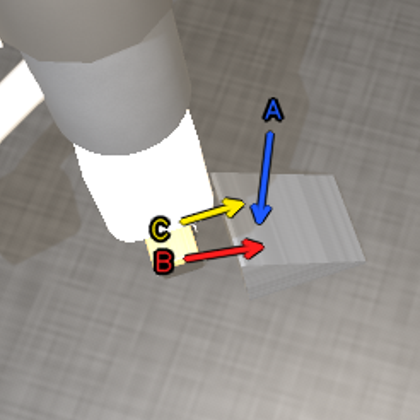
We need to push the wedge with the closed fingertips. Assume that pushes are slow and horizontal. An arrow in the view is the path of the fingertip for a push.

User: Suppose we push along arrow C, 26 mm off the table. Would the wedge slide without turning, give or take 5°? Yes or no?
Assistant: No
